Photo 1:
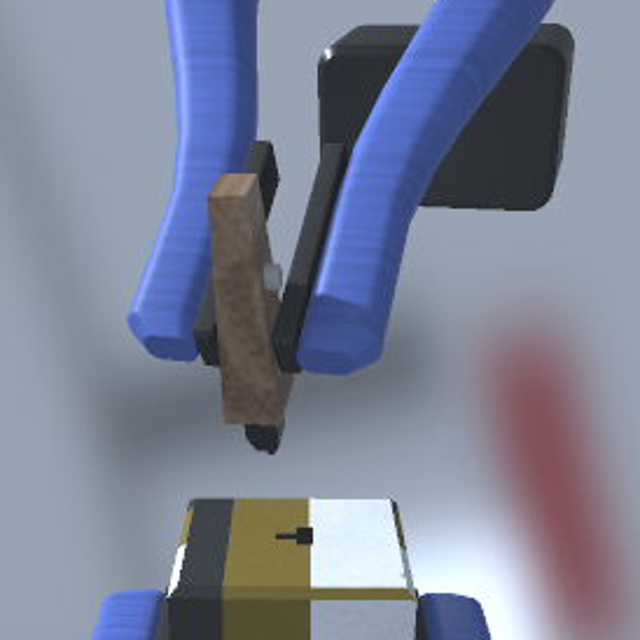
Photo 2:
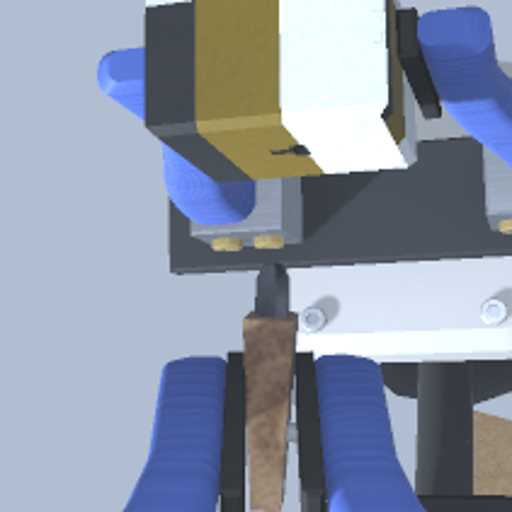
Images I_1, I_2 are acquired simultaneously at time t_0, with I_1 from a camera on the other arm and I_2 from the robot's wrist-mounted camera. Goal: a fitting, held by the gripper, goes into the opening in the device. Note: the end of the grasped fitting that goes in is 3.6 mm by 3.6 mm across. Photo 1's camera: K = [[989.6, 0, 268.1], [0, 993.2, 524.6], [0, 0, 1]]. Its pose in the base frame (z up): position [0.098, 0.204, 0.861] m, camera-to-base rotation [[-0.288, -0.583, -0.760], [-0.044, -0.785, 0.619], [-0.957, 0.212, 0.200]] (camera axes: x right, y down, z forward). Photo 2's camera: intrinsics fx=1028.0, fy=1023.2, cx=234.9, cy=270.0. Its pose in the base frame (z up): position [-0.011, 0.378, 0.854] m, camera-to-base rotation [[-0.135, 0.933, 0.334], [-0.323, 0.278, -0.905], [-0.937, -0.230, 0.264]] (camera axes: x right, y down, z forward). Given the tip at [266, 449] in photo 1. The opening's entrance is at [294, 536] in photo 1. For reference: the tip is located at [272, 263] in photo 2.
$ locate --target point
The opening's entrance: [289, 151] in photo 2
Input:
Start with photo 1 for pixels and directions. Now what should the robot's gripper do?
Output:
Tilt the fitting's rear end 6 degrees right and 13 degrees farther from the camera, pivoting on its tip. Roll it 9 degrees counterclockwise, as seen from its rear end. Shift the fitting 3 mm right and 3 mm farther from the camera. Then guide it straight in.
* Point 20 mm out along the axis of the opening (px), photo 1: [296, 361]
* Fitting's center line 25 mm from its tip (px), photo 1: [236, 212]
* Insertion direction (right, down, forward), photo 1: [0.00, 0.89, 0.46]
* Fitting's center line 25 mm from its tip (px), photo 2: [268, 483]
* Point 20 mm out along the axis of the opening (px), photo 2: [293, 333]
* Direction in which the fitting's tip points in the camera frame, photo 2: [0.02, -1.00, -0.08]
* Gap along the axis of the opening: 12 mm
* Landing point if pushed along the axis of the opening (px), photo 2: [271, 161]
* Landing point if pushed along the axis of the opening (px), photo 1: [266, 550]
